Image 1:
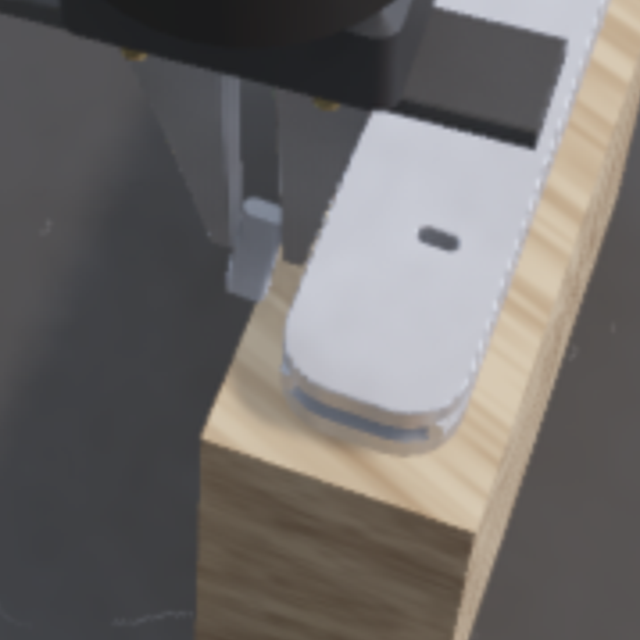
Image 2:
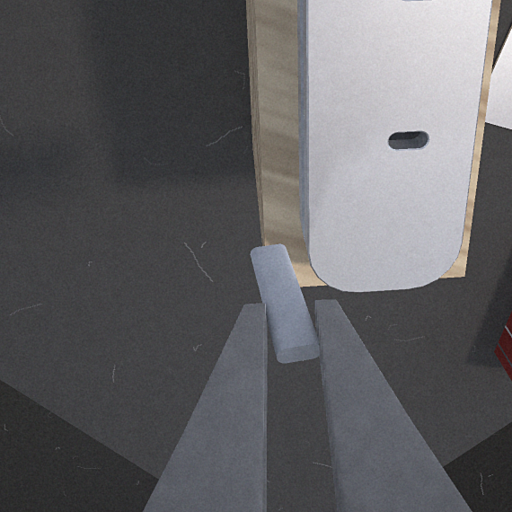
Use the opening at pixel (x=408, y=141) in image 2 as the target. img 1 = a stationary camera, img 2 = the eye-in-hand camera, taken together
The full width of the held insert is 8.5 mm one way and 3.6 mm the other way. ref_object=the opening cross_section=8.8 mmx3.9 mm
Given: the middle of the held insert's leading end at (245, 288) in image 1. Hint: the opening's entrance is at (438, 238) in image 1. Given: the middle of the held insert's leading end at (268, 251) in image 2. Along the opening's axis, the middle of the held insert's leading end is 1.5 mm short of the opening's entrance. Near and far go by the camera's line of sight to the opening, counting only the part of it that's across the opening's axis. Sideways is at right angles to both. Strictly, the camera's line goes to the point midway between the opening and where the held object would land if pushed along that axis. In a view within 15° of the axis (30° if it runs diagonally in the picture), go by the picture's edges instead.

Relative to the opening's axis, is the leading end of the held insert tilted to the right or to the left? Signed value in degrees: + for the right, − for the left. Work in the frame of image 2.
-5

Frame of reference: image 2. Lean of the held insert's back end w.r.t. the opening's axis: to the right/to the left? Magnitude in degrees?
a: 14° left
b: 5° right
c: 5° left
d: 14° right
b

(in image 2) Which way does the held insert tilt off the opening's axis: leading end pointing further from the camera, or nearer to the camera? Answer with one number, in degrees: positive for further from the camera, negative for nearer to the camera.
-5

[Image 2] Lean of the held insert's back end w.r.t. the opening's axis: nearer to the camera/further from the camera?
further

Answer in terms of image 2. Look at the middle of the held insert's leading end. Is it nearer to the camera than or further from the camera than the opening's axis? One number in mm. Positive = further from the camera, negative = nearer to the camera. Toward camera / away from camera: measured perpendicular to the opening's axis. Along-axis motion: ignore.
13

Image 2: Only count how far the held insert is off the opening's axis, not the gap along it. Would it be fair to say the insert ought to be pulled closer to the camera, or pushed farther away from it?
pulled
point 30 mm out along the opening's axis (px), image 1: (450, 158)
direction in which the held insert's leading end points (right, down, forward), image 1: [-0.11, 0.53, 0.84]
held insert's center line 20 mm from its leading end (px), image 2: (284, 304)
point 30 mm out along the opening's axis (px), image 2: (454, 199)
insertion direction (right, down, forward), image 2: [-0.07, -0.44, 0.90]
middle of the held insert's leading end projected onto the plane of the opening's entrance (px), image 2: (268, 248)
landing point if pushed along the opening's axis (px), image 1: (245, 292)
